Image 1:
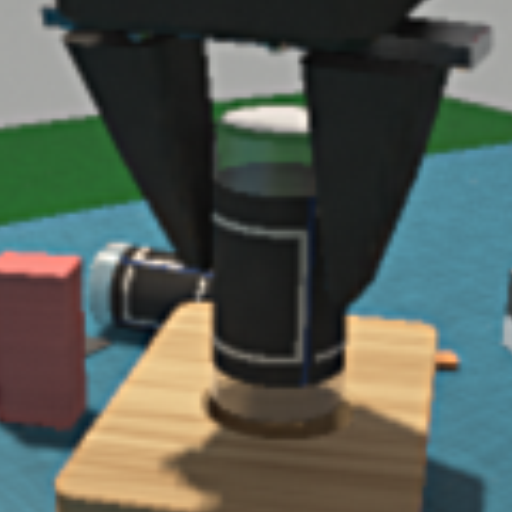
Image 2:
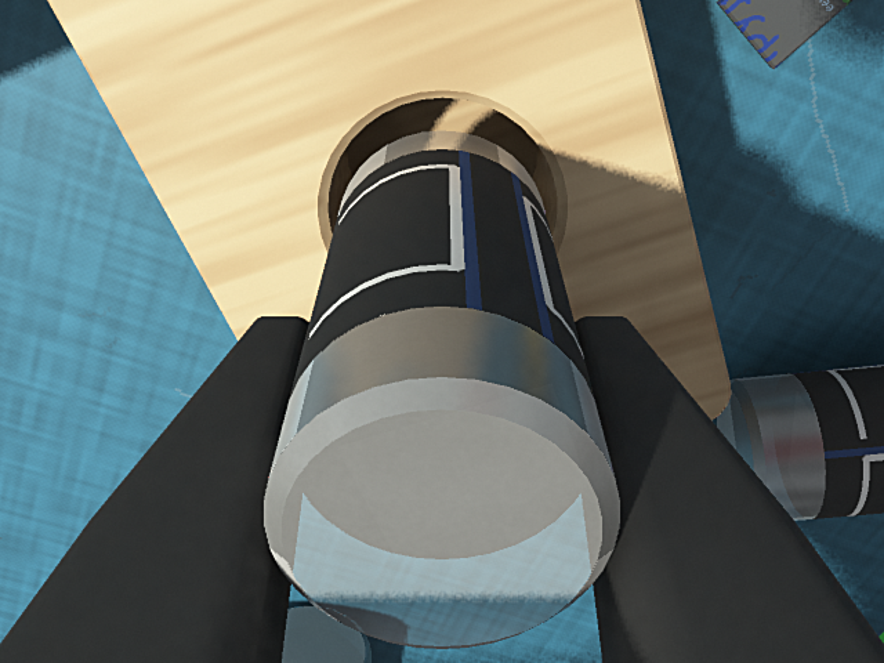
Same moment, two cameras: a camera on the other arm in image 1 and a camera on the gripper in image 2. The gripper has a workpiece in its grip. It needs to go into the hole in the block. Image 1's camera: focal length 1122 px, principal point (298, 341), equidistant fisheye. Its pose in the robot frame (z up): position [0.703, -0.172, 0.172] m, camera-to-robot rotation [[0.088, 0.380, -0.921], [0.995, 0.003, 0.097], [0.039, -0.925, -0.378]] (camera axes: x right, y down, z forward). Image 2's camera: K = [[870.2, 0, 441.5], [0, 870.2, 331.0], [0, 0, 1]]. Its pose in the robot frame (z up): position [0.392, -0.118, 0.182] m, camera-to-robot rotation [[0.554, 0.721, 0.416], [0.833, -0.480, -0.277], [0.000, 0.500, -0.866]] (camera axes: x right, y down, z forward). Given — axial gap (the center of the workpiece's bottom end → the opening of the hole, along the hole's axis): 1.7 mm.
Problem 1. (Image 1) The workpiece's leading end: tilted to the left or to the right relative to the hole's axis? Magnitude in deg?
0°
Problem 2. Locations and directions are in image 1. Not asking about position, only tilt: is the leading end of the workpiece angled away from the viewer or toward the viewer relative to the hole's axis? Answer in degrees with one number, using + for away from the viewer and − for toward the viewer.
0
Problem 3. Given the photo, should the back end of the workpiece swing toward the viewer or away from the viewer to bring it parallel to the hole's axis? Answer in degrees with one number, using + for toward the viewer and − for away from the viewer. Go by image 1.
0
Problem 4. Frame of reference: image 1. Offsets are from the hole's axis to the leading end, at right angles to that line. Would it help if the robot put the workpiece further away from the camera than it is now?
Yes
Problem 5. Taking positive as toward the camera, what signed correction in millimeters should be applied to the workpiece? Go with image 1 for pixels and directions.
-1 mm
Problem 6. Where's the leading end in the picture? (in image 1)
(277, 398)
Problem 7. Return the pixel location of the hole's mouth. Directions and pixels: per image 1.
(280, 402)
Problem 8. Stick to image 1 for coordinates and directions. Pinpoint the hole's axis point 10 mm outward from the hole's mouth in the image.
(281, 368)
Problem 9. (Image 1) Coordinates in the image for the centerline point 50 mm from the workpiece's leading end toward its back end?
(283, 213)
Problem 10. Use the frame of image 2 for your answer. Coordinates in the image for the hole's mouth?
(442, 215)
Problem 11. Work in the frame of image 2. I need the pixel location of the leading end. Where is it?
(442, 227)
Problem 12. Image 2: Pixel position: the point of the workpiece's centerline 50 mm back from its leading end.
(441, 398)
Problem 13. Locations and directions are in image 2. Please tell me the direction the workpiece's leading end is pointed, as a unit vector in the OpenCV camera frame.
[0.00, -0.51, 0.86]
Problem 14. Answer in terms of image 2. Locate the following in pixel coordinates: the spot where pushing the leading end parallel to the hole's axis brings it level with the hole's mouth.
(442, 223)
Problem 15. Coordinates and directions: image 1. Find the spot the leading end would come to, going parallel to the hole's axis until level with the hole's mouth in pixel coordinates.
(277, 404)
